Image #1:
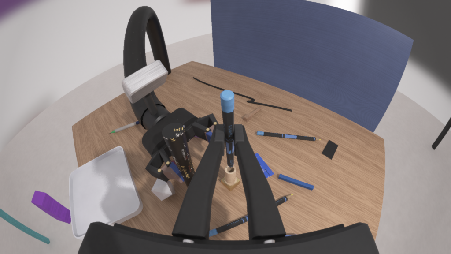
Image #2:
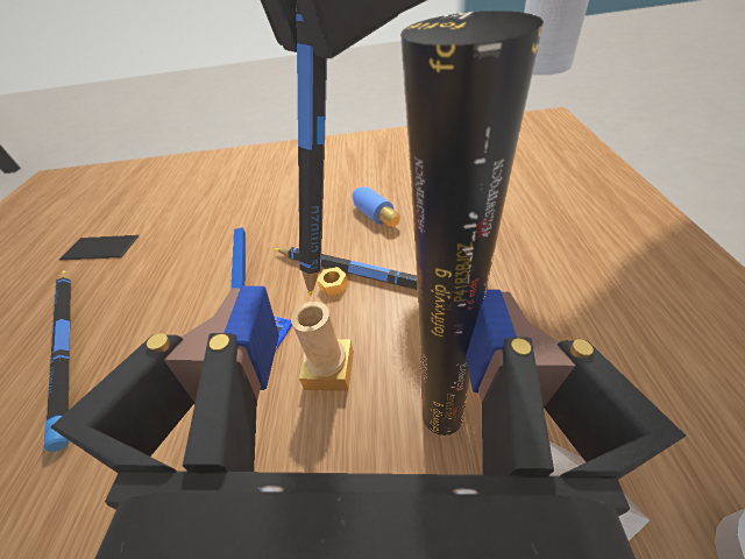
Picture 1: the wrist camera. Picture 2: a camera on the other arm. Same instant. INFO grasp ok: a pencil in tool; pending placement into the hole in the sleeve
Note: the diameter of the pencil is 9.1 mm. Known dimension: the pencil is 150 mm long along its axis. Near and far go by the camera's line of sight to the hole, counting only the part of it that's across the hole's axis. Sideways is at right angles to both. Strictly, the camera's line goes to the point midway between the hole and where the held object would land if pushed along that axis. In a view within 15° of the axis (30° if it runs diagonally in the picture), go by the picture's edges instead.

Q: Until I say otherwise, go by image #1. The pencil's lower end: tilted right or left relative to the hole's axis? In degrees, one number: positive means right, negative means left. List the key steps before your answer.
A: Lower end at (230,167)
50 mm back along its center line: (230,154)
If it were straight, that would be at (230,144)
The difference has a component of 0.6 px left
At about 0.85 px/mm, that's 0.6 / 0.85 = 0.7 mm
Its tail end leans asin(0.7 / 50) = 1° that way, so its lower end points right
So: 1
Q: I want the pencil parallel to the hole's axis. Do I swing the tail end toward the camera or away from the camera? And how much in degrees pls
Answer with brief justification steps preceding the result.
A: If it were straight, the pencil would be seen about 33° from end-on
It's seen about 18° from end-on
Its tail end leans 33 - 18 = 15° toward the camera, so its lower end points away from the camera
So: away, 15°
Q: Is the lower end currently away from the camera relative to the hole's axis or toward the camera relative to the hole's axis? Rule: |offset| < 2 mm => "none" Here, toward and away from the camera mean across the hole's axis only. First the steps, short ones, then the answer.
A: Image #1: lower end at (230,167), hole at (230,169)
Image #2: lower end at (310,295), hole at (310,315)
Let g be the gap along the axis, d the offset away from image #1's camera, and s the offset to the right in image #1
s ≈ 0.6 mm
In image #1 it looks 2.5 mm out along the axis: 0.54 g + 0.84 d = 2.5
In image #2 it looks 7.8 mm out along the axis: 0.67 g - 0.25 d + 0.7 s = 7.8
Solving: g = 9.8 mm, d = -3.3 mm
So: toward
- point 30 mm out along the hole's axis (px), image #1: (230,157)
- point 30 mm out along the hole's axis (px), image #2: (291,265)
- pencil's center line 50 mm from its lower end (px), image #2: (311,179)
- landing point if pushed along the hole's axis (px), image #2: (315,310)
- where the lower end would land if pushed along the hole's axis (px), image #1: (230,171)
